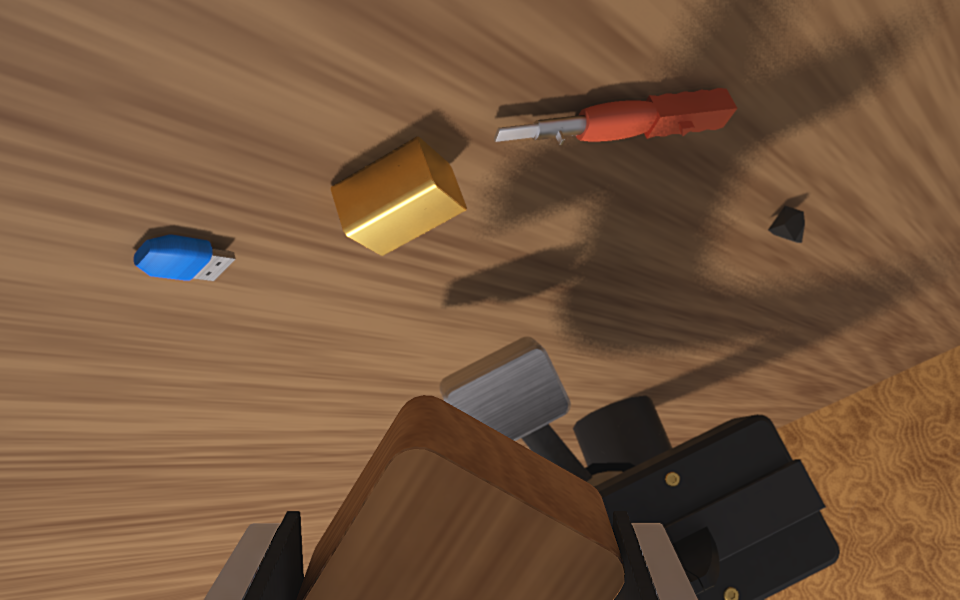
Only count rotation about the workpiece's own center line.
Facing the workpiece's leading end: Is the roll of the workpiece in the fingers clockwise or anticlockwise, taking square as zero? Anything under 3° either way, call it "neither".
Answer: anticlockwise
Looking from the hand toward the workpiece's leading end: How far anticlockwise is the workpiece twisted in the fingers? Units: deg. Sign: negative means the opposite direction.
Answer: -31
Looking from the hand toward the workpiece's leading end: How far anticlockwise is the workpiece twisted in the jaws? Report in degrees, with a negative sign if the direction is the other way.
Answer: -31
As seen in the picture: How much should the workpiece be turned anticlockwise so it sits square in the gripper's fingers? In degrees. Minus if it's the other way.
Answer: 31
